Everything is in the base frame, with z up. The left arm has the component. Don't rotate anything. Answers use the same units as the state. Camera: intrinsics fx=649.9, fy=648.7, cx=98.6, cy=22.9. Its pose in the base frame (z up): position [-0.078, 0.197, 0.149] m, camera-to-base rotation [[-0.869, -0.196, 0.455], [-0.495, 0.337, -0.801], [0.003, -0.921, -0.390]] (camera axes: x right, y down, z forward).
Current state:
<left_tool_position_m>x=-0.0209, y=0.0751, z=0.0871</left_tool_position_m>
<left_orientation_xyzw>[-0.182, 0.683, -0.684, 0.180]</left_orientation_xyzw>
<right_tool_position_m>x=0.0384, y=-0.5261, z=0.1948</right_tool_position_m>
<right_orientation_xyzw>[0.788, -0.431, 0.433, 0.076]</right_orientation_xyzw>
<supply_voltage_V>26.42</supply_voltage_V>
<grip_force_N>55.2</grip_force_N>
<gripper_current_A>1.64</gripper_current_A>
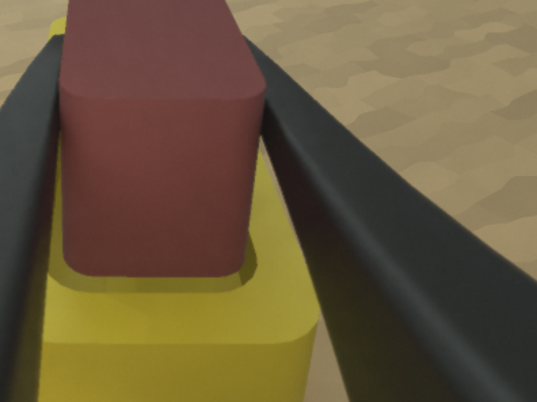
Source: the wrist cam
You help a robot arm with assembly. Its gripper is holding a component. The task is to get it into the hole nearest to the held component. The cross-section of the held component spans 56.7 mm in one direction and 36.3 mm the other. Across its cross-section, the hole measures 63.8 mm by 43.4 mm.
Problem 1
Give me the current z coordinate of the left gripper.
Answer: 0.0871

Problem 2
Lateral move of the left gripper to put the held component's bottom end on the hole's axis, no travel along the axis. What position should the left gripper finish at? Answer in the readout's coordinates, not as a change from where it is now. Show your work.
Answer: Now at x=-0.0209, y=0.0751, z=0.0871
Move by x=0.0015, y=-0.0013, z=0.0000
x: -0.0209 + 0.0015 = -0.0194
y: 0.0751 - 0.0013 = 0.0738
z: 0.0871 + 0.0000 = 0.0871
Final answer: x=-0.0194, y=0.0738, z=0.0871
